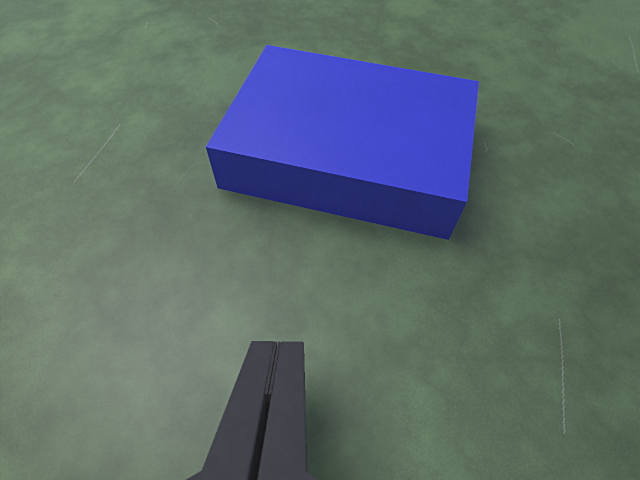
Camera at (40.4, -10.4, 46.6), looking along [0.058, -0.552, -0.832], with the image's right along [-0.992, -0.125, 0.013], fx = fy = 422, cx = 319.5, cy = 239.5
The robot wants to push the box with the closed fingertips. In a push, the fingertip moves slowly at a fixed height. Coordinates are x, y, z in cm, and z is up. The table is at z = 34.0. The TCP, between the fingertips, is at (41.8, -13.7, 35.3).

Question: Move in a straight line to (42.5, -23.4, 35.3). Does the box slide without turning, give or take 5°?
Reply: No

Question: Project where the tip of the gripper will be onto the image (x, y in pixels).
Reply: (305, 122)

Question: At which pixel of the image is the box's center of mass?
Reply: (349, 134)
